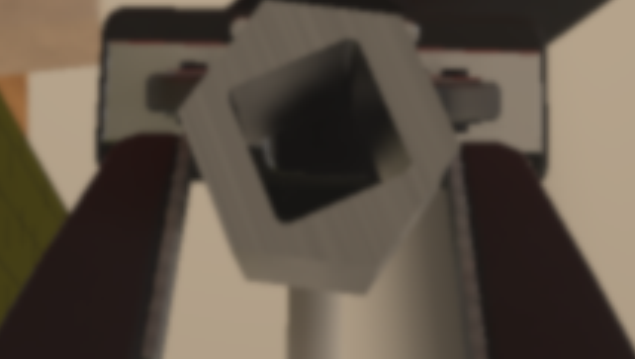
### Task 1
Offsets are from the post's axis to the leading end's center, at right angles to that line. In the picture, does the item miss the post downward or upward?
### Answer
It misses downward in the picture.
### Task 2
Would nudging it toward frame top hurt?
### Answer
No
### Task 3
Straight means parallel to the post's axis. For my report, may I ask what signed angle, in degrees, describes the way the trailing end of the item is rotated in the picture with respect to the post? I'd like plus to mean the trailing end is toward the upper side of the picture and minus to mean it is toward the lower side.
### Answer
+11°
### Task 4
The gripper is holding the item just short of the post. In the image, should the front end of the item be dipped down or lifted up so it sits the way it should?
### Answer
up
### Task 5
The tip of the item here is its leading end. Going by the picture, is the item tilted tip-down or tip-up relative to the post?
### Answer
tip-down
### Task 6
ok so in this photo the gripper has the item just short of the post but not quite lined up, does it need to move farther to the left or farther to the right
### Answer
farther to the right
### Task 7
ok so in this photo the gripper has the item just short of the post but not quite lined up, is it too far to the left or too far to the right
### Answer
too far to the left
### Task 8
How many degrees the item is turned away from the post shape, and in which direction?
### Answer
25° counterclockwise
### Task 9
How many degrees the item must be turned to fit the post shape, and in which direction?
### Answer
25° clockwise
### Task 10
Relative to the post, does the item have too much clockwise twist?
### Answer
No.
